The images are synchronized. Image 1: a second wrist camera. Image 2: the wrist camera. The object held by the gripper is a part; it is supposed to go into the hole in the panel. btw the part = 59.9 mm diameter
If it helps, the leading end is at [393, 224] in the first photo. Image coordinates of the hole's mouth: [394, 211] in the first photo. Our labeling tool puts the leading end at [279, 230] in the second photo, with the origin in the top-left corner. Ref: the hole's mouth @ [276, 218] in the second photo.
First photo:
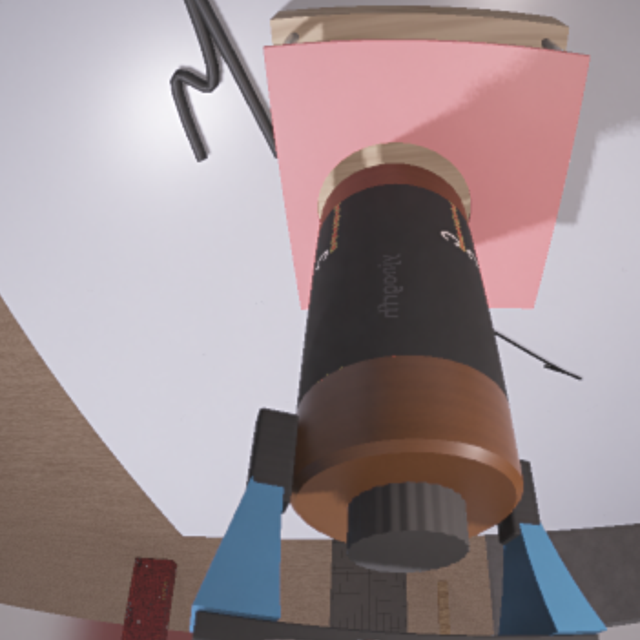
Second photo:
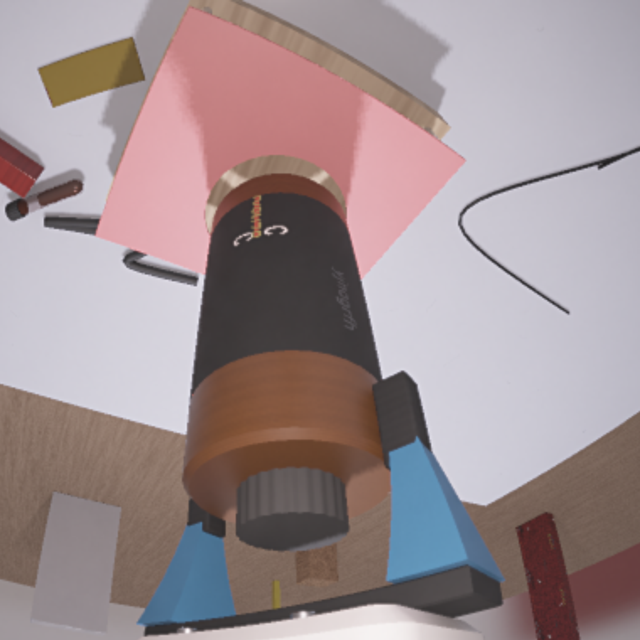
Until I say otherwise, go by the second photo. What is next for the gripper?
It's lined up and straight, so guide it straight in.
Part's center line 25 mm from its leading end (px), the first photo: [395, 261]
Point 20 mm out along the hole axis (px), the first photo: [396, 237]
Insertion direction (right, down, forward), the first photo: [0.00, -0.81, 0.59]
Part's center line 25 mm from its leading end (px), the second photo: [281, 263]
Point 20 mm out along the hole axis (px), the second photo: [277, 242]
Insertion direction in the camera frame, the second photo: [0.00, -0.81, 0.59]
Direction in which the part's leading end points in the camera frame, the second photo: [-0.01, -0.81, 0.59]
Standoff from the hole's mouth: 8 mm
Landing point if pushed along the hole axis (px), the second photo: [279, 221]
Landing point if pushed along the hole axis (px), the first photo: [392, 215]

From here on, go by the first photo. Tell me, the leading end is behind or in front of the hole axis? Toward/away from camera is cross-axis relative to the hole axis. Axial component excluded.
Behind
